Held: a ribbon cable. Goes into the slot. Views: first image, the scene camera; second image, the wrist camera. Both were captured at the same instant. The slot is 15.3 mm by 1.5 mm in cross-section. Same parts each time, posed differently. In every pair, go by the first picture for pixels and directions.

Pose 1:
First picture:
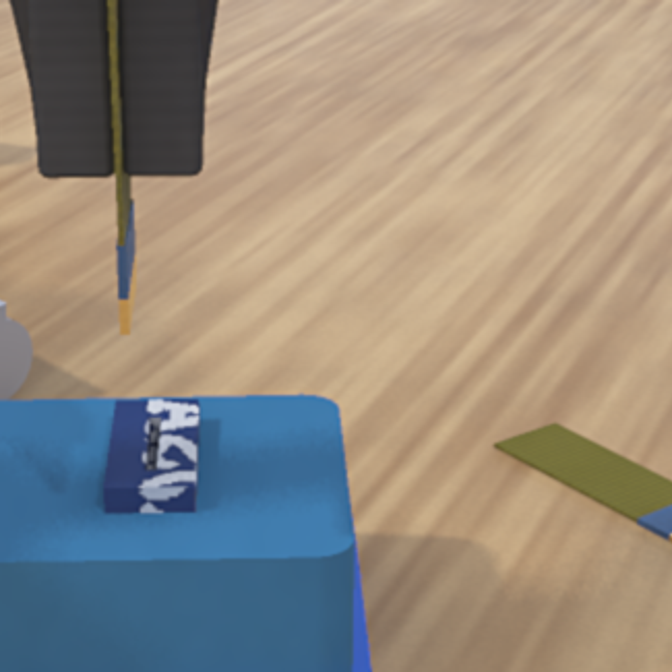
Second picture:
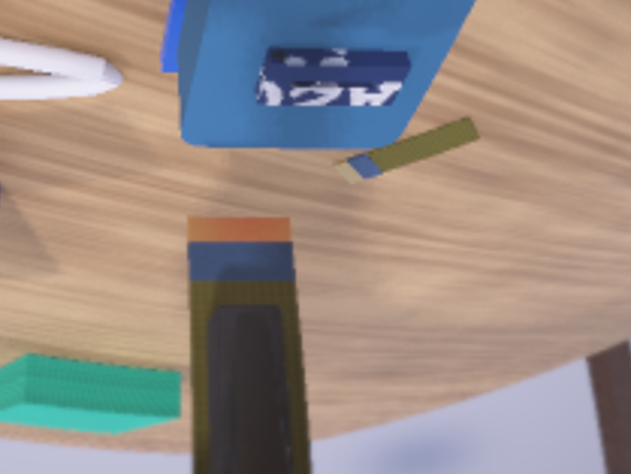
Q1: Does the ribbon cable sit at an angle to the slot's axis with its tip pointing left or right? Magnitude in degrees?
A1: 1 degree left
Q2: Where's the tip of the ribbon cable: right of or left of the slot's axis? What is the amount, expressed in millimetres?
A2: 2.1 mm left
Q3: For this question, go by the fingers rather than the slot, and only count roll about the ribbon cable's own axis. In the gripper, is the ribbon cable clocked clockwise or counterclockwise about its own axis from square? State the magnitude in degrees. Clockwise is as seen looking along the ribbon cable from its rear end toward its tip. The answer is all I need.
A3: 0 degrees
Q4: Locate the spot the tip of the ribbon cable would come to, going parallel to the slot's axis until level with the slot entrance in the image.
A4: (139, 514)

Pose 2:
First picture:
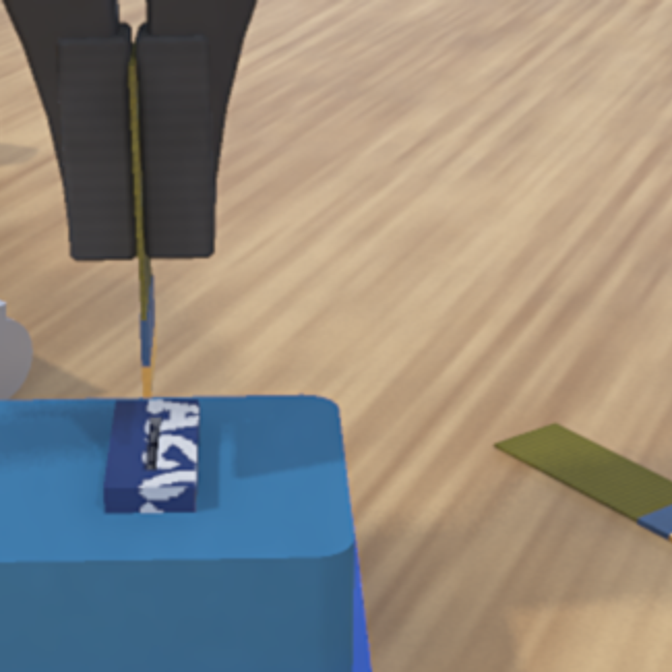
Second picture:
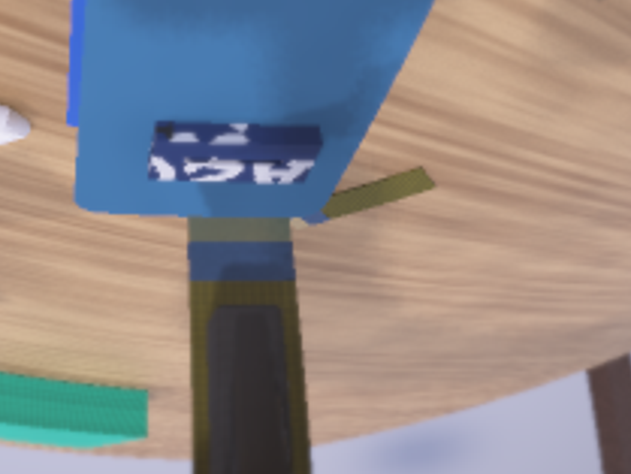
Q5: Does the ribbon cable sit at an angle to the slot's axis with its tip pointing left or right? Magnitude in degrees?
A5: 0 degrees
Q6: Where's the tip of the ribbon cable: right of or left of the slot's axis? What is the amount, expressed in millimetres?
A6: 0.0 mm
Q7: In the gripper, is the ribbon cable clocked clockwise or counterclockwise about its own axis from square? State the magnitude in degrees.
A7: 0 degrees
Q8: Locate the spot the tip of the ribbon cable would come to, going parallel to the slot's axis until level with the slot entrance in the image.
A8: (153, 441)
